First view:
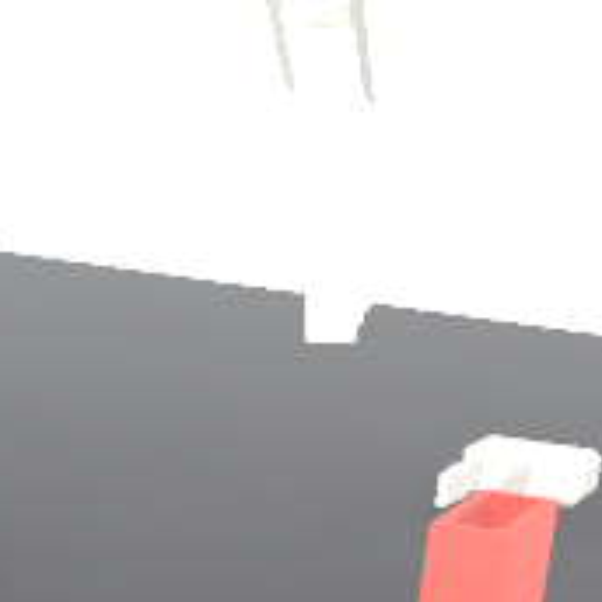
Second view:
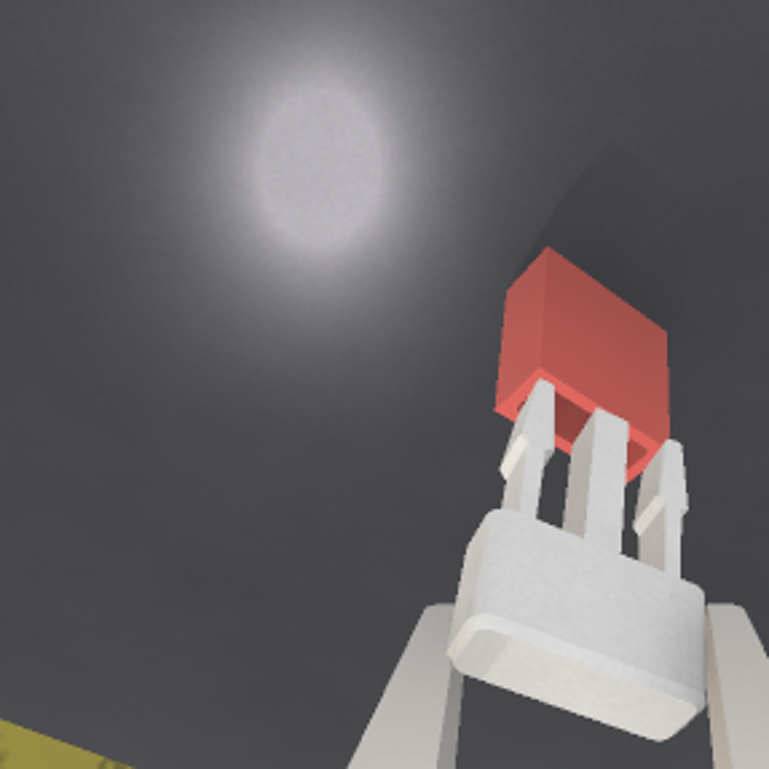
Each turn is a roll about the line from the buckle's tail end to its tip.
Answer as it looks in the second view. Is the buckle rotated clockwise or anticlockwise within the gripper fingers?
Clockwise
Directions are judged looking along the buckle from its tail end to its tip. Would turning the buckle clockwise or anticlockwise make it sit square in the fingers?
Anticlockwise
